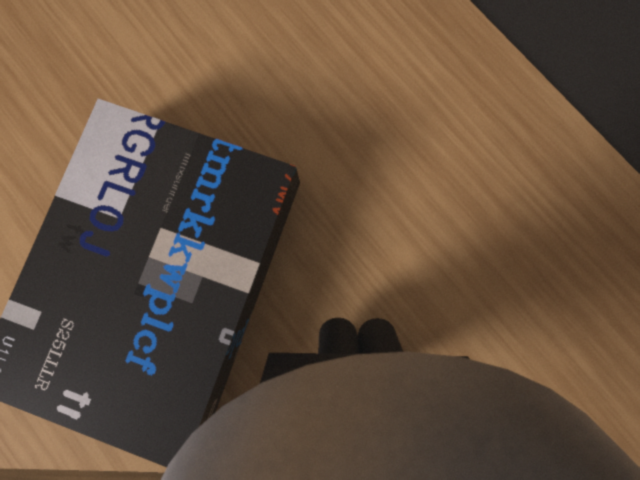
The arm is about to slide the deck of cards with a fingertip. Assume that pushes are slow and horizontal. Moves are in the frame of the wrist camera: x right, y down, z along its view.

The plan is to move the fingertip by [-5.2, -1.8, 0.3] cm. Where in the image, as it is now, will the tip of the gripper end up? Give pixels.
[189, 285]

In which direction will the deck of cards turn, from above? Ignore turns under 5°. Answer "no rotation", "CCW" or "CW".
no rotation

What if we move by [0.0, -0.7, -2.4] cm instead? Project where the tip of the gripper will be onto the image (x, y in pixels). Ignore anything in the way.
[367, 347]
